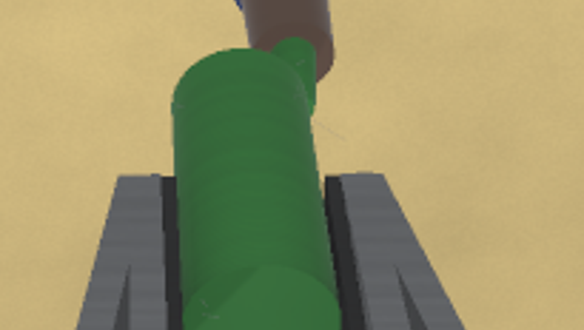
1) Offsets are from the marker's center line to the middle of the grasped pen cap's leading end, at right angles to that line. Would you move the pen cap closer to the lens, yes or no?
No
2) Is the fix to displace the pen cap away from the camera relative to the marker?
Yes
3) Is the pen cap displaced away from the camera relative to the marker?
No
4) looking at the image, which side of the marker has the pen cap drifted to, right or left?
left
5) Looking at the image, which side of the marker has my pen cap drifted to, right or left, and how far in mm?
Left, 6 mm
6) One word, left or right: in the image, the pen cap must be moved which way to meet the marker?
right
